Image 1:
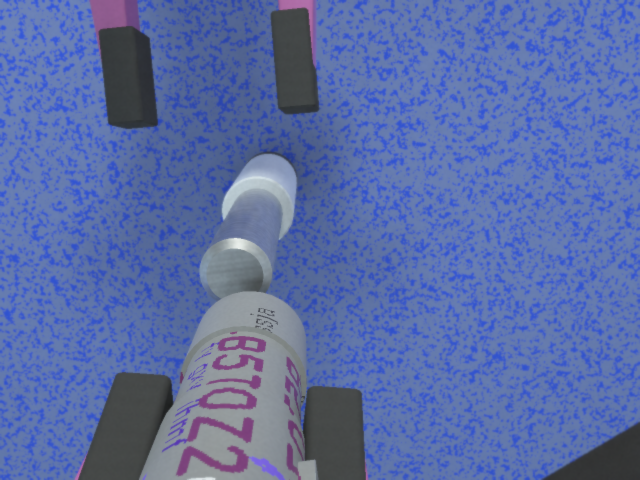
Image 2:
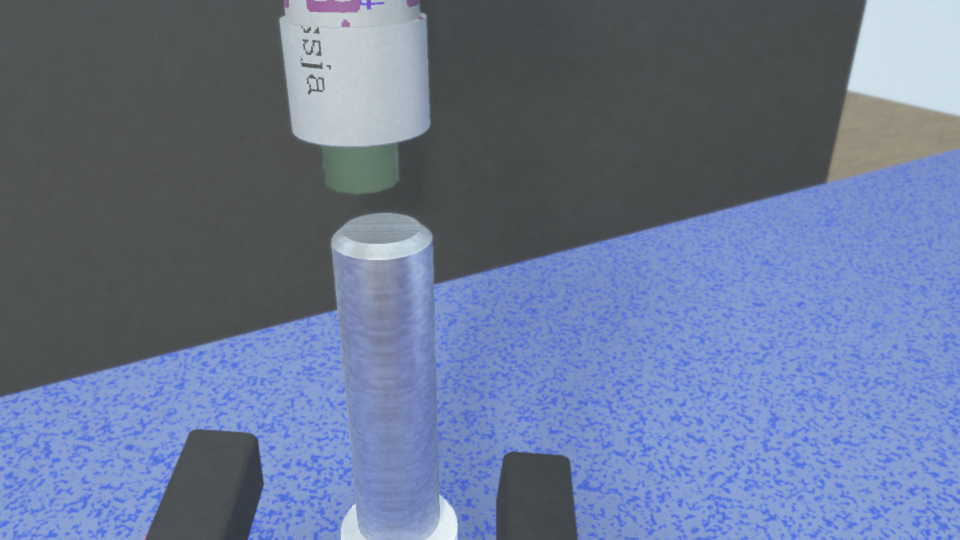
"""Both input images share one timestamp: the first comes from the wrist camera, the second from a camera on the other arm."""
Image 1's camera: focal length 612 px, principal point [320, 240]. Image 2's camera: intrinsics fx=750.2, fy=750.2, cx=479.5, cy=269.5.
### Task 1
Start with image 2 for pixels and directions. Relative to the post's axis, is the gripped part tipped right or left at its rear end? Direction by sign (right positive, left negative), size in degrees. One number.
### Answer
0
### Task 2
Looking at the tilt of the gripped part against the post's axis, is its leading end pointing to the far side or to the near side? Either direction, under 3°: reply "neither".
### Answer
neither
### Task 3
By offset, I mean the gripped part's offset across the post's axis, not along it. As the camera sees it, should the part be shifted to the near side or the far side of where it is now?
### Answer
the near side
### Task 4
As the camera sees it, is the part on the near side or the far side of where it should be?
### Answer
the far side
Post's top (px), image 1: [234, 275]
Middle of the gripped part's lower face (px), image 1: [251, 342]
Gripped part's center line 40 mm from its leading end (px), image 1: [230, 454]
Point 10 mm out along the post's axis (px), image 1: [229, 290]
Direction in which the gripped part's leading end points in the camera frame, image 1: [-0.03, -0.27, 0.96]
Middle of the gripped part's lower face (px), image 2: [362, 127]
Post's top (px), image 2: [381, 227]
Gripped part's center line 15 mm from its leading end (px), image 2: [355, 38]
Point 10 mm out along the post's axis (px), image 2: [378, 171]
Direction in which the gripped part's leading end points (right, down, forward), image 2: [0.00, 0.90, 0.44]
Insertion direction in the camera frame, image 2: [0.00, 0.89, 0.45]
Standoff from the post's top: 0.014 m
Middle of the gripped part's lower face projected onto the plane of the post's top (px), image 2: [367, 204]
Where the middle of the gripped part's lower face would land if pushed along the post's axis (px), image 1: [256, 316]
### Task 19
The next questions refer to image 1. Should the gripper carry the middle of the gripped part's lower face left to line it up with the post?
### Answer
Yes
